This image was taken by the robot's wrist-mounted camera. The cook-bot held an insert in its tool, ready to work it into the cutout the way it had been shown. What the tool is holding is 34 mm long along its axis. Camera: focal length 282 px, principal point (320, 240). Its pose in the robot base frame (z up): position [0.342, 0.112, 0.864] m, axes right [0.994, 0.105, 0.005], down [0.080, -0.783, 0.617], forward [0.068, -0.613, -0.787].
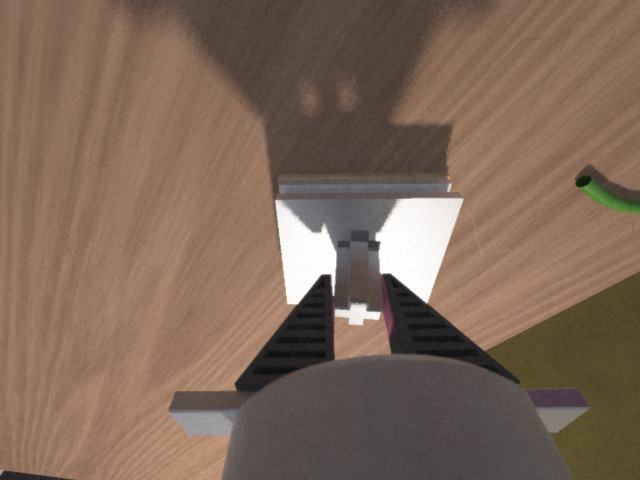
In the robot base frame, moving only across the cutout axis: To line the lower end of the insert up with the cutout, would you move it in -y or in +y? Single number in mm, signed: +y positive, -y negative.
2
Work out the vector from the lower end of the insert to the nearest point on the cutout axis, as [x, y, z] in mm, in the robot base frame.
[1.0, 1.5, 0.0]
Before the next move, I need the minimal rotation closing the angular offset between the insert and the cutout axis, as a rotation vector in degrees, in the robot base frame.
[-10, 4, 0]
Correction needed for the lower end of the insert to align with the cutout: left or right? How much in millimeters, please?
1 mm right
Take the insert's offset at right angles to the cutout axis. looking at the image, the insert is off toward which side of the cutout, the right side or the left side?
the left side
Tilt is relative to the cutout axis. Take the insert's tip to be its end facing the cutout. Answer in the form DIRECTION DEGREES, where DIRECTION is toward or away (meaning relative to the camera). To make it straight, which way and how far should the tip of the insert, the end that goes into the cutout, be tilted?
away 8
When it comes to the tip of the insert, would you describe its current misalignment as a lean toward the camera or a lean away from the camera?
Toward
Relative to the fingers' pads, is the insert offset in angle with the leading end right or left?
right
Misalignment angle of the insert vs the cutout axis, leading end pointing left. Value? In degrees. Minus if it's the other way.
-7
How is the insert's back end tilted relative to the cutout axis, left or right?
left
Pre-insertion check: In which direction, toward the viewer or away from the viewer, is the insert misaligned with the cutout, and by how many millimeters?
Away from the viewer, 1 mm
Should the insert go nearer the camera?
Yes
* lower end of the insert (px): (357, 254)
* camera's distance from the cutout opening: 14.6 cm
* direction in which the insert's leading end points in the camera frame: [0.09, -0.73, 0.67]
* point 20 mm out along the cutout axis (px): (363, 275)
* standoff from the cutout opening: 3 mm
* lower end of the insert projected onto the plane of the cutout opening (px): (356, 250)
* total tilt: 11°
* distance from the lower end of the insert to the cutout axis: 2 mm
